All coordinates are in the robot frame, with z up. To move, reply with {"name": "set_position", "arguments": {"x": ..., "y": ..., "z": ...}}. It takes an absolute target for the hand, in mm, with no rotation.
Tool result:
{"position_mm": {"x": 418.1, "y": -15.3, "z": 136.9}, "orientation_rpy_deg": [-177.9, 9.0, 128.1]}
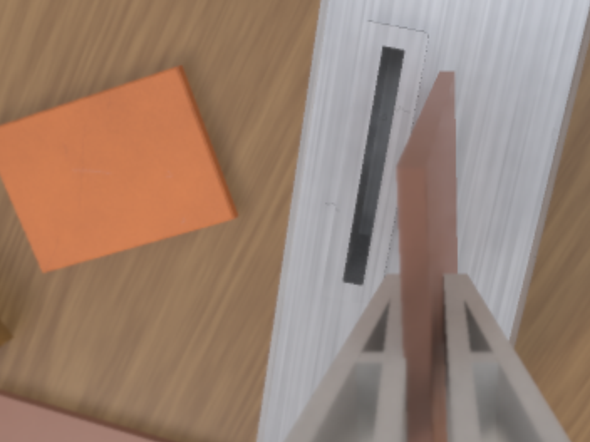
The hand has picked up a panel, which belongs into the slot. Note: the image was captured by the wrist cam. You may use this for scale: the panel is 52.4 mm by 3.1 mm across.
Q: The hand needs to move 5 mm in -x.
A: {"name": "set_position", "arguments": {"x": 413.1, "y": -15.3, "z": 136.9}}
